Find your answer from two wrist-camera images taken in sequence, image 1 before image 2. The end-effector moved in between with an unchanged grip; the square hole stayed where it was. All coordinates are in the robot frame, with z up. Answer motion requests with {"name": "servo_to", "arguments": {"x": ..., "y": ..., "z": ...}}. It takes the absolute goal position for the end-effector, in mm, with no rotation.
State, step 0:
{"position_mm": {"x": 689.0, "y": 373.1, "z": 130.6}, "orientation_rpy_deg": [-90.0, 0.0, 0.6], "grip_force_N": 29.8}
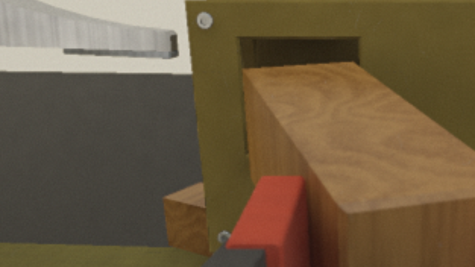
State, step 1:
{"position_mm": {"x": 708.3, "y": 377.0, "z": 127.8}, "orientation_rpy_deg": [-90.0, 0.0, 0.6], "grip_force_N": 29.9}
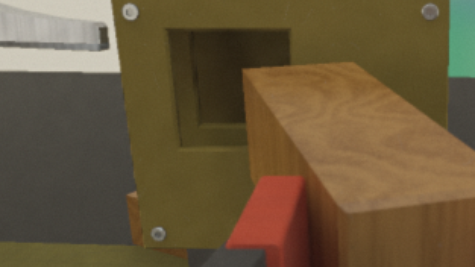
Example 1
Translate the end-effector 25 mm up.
{"name": "servo_to", "arguments": {"x": 708.3, "y": 377.0, "z": 152.8}}
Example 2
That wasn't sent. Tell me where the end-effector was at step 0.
{"x": 689.0, "y": 373.1, "z": 130.6}
